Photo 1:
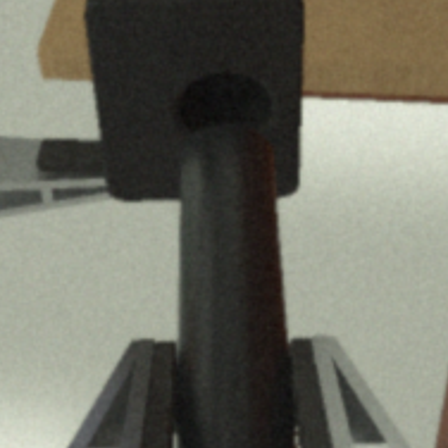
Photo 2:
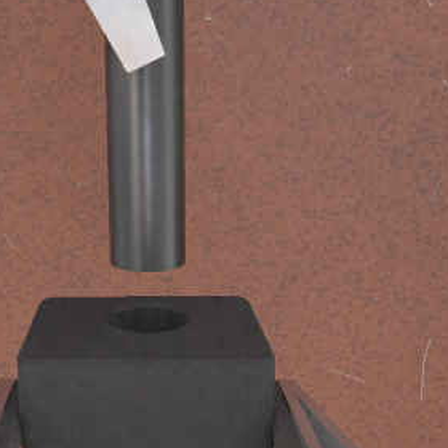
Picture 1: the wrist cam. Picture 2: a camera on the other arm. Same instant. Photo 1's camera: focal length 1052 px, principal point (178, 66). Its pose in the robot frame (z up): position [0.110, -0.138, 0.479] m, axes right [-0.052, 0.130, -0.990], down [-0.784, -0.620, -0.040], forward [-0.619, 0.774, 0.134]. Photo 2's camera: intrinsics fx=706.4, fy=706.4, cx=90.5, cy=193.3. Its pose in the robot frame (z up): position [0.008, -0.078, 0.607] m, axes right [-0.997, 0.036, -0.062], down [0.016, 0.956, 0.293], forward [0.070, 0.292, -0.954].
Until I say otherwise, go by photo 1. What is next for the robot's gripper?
It's lined up and straight, so push it straight in.
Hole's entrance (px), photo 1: (225, 112)
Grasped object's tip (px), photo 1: (226, 158)
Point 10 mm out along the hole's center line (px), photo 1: (226, 158)
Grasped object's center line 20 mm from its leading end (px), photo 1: (230, 266)
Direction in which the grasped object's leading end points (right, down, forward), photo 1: [0.01, -0.62, 0.78]
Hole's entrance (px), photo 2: (148, 316)
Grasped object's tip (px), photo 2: (147, 261)
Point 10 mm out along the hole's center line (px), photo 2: (147, 261)
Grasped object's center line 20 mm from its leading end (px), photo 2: (145, 148)
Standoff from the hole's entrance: 10.1 mm
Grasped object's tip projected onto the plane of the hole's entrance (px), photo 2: (148, 316)
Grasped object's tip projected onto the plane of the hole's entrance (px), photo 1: (225, 112)
